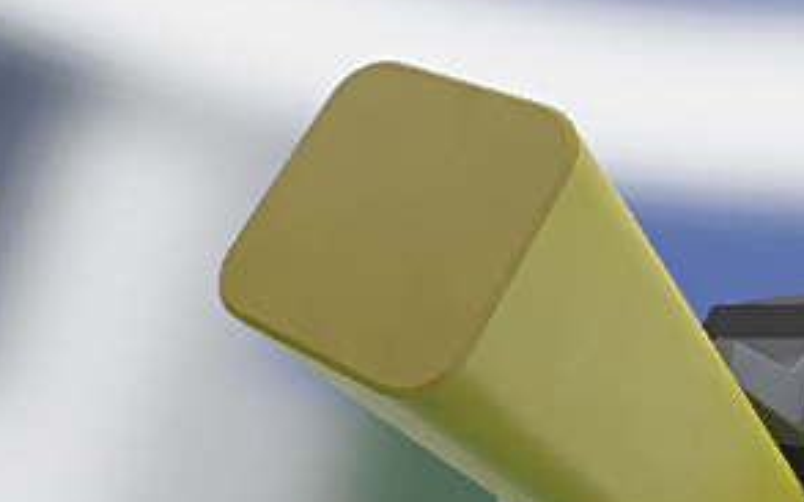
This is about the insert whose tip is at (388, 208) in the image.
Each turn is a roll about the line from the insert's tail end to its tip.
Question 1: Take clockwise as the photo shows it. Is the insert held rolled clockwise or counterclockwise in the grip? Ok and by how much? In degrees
Clockwise, 14 deg

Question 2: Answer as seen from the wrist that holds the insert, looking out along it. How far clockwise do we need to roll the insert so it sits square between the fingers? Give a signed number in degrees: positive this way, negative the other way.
+14

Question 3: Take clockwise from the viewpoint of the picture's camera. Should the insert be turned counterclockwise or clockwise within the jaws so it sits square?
Counterclockwise

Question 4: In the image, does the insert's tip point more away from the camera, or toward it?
Toward
